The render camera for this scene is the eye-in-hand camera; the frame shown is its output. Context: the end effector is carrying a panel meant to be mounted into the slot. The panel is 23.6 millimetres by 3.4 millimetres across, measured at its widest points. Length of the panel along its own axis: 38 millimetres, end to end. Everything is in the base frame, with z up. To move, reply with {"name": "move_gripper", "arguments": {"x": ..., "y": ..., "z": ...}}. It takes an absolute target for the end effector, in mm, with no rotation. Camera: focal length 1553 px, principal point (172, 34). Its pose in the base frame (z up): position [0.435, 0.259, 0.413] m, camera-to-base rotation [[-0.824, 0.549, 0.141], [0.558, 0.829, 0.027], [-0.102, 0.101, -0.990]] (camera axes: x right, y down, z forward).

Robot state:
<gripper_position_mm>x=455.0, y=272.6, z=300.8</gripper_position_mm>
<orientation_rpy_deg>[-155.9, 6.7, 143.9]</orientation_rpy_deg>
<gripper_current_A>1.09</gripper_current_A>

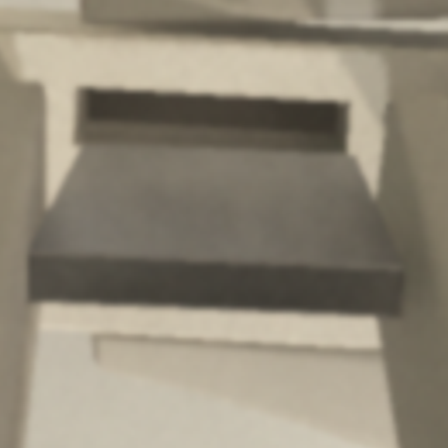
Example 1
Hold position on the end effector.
{"name": "move_gripper", "arguments": {"x": 455.0, "y": 272.6, "z": 300.8}}
